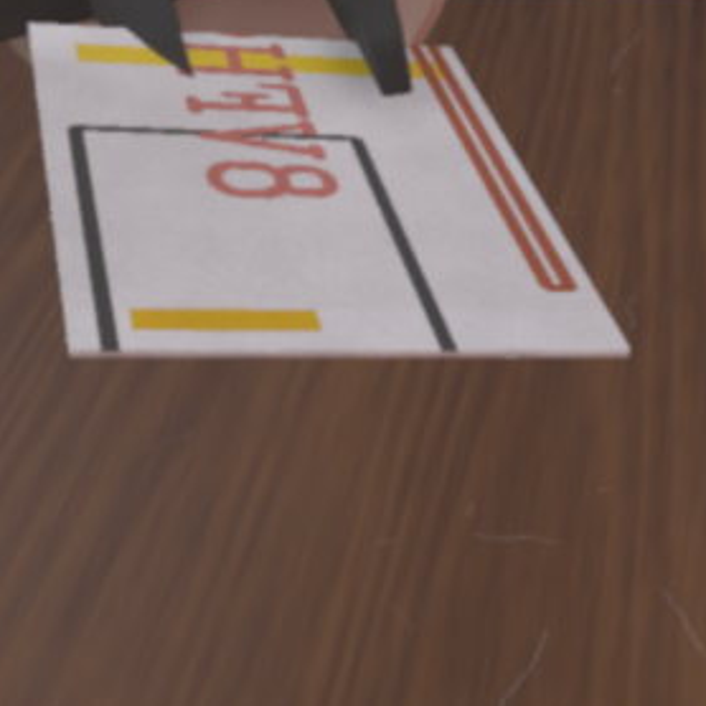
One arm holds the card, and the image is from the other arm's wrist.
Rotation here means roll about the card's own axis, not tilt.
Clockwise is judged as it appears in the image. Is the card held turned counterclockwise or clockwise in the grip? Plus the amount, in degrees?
17° clockwise
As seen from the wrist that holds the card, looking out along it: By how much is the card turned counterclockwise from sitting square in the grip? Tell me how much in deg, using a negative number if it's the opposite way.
17
